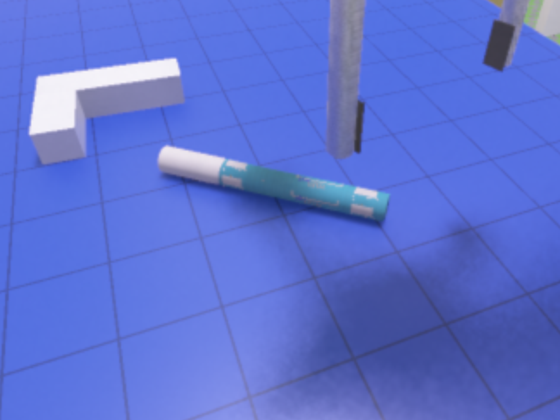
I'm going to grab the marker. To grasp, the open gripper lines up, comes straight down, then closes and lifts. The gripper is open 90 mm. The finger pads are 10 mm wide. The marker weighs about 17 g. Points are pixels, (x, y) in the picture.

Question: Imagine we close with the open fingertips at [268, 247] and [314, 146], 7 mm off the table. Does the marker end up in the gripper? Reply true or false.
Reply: true
